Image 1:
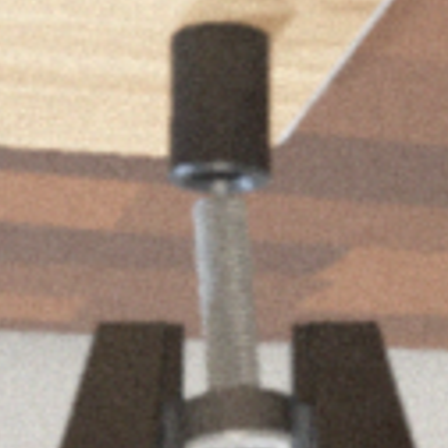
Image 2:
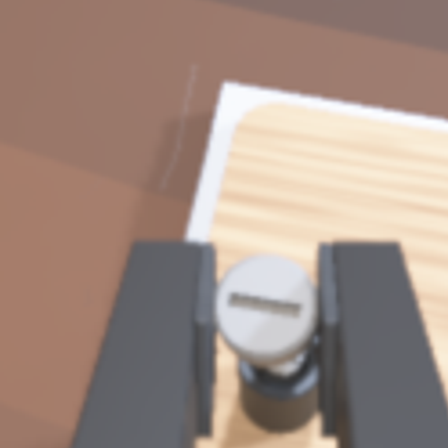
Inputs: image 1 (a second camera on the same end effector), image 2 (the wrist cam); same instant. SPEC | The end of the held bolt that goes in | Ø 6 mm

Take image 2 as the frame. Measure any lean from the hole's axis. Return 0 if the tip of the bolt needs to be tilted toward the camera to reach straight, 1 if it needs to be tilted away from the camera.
0
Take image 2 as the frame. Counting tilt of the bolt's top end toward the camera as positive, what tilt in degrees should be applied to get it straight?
-8.4°
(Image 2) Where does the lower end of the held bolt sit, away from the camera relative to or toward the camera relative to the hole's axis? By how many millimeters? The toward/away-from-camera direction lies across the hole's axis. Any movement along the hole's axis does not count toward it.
Toward, 0.5 mm
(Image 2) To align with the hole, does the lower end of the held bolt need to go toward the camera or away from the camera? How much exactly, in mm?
Away, 0.5 mm
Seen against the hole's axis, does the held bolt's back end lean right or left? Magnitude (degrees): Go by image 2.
Left, 4.1 degrees
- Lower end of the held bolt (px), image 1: (219, 204)
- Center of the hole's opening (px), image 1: (219, 181)
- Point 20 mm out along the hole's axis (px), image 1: (219, 358)
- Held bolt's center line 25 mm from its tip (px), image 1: (237, 422)
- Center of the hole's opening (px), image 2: (281, 354)
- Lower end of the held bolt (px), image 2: (281, 351)
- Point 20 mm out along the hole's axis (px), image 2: (283, 299)
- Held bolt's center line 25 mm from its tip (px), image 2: (266, 310)
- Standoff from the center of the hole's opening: 2.7 mm
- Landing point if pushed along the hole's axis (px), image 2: (281, 358)
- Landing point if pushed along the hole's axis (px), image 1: (220, 180)
